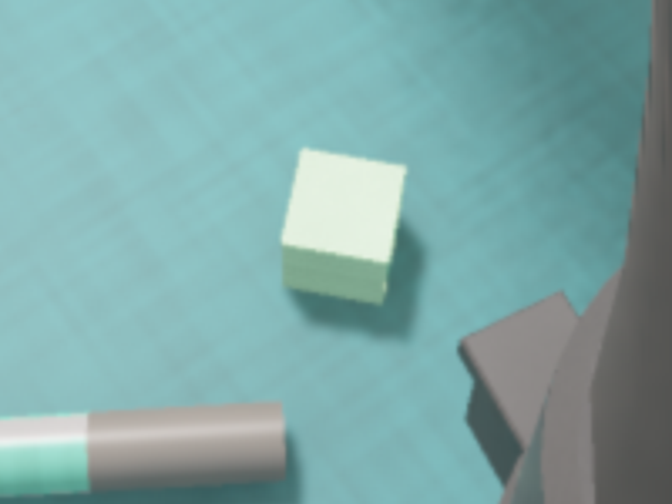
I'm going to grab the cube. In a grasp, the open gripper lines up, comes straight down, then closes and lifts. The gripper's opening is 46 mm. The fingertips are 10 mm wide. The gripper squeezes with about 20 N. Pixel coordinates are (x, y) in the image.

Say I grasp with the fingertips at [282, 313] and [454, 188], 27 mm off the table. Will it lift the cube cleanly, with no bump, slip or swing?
No.
